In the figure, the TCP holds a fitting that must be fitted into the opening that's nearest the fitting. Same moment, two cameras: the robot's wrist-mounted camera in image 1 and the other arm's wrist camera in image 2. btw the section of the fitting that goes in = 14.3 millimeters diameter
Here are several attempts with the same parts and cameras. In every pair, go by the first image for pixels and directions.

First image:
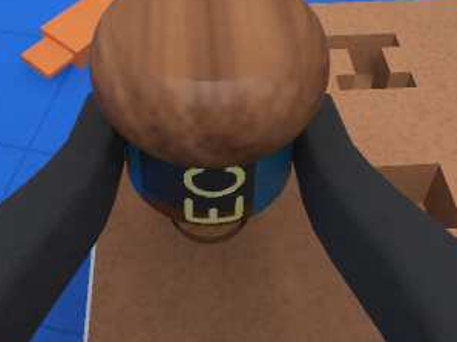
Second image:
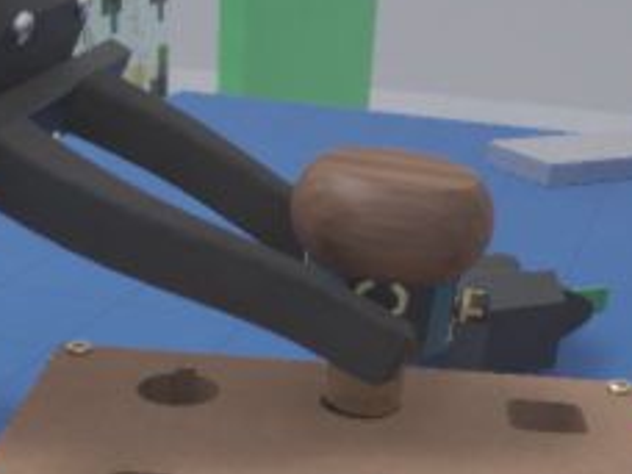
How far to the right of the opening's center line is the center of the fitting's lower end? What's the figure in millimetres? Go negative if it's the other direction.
-0.1
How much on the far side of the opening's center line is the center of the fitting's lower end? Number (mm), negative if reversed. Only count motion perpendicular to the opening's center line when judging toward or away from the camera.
0.0
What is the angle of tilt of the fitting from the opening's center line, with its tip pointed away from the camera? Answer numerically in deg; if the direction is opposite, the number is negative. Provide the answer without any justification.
-4.3
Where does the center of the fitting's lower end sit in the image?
(208, 203)
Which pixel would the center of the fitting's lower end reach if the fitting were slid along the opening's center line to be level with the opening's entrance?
(208, 205)
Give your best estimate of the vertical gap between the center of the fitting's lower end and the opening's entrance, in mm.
0.7

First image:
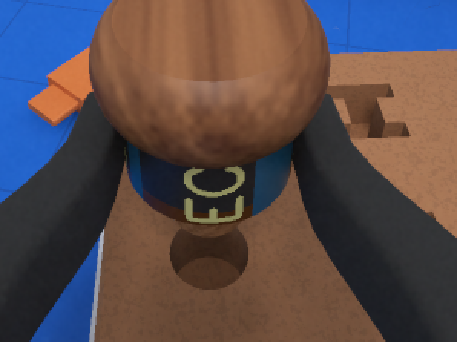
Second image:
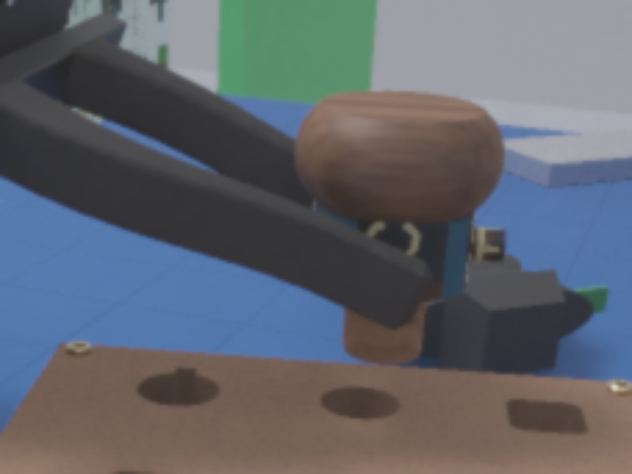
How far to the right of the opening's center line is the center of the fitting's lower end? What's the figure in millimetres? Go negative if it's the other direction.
-0.1
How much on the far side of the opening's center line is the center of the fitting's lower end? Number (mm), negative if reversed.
2.9
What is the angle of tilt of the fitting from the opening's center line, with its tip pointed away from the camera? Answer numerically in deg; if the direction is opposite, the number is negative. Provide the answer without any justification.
0.0
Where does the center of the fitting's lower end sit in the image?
(208, 203)
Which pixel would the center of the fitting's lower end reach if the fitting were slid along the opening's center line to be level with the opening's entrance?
(208, 237)
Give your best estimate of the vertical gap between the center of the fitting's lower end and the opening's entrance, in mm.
10.6

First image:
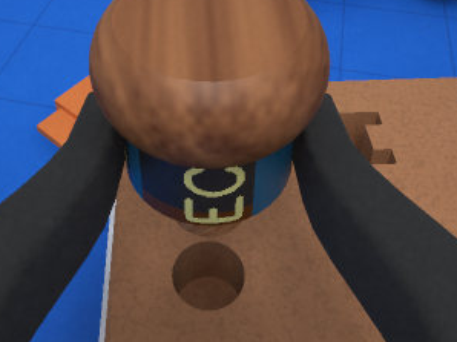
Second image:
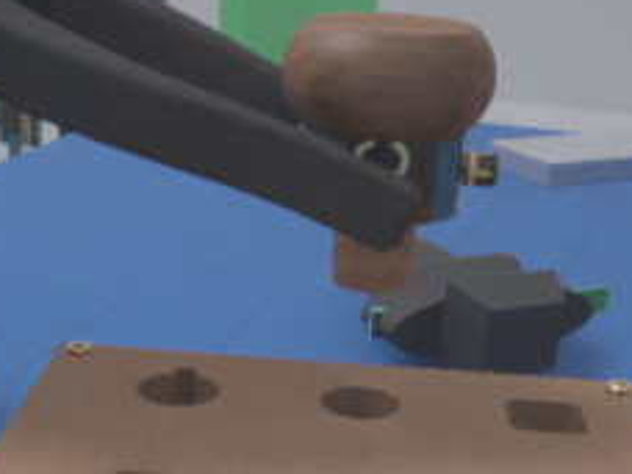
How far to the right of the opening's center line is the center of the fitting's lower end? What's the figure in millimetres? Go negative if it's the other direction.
0.0
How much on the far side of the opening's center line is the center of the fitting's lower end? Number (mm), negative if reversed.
0.0
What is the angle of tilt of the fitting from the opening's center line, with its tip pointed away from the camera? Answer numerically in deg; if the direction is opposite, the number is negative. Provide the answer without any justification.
0.0
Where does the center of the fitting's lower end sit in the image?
(208, 203)
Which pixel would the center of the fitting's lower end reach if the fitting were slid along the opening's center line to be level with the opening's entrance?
(208, 274)
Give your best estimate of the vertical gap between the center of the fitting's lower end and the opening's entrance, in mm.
23.4

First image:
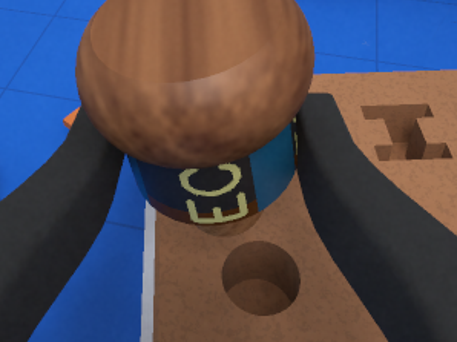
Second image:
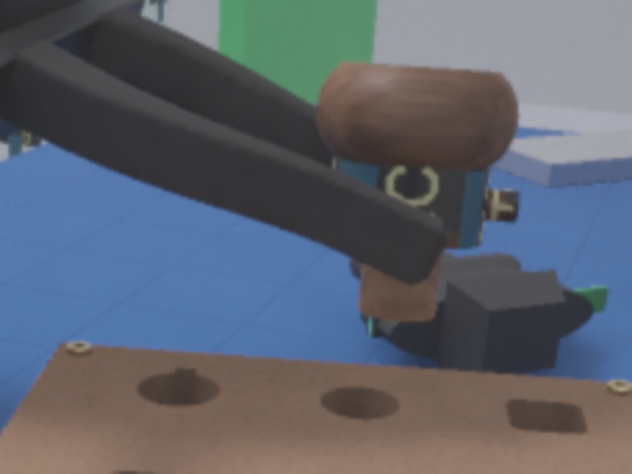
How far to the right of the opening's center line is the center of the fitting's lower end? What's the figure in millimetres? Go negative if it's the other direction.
-7.1
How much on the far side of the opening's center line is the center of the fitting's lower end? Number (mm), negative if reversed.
4.2
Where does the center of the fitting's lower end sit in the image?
(226, 203)
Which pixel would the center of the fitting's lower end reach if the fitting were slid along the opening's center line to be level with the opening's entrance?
(224, 251)
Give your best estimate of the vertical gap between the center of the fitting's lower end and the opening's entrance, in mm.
15.5
